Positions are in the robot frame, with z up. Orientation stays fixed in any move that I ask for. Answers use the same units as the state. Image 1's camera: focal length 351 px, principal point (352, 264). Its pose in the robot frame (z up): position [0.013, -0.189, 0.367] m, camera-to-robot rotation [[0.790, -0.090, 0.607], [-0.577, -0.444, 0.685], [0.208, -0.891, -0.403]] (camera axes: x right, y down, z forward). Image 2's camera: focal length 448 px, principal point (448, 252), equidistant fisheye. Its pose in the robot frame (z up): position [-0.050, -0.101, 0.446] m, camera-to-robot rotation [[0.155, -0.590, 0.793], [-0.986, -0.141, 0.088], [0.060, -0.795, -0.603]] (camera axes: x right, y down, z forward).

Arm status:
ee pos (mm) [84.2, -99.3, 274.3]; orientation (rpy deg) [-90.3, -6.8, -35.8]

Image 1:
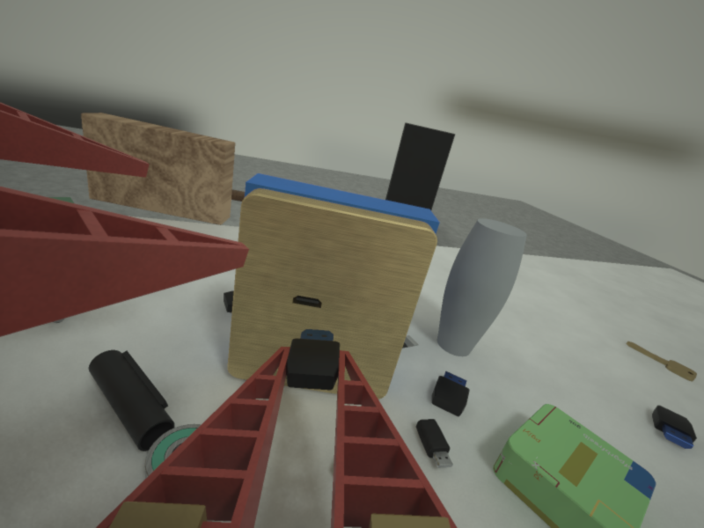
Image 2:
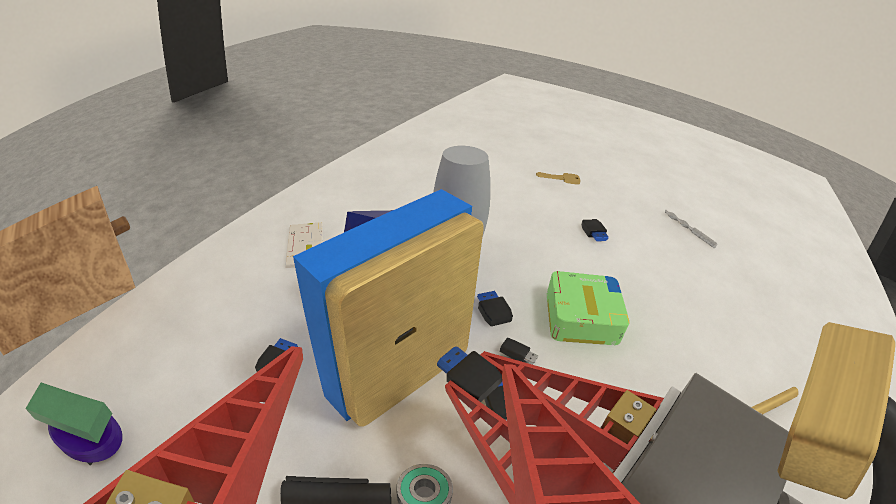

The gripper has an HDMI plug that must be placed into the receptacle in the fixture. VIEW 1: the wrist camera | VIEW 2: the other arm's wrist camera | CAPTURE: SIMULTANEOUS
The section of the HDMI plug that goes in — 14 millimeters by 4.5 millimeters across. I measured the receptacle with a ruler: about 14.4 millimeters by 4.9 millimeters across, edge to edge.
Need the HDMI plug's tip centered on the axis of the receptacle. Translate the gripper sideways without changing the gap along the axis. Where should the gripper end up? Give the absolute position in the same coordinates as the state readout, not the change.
[78.3, -95.1, 276.0]
